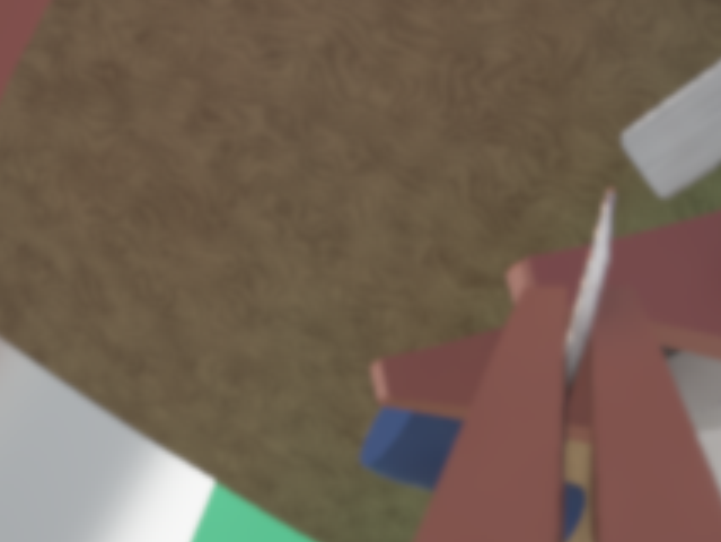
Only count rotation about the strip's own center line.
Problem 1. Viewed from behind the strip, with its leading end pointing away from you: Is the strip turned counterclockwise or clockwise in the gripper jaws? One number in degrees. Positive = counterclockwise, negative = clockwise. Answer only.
-14

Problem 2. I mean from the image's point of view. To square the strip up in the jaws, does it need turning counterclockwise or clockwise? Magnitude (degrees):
Counterclockwise, 14°
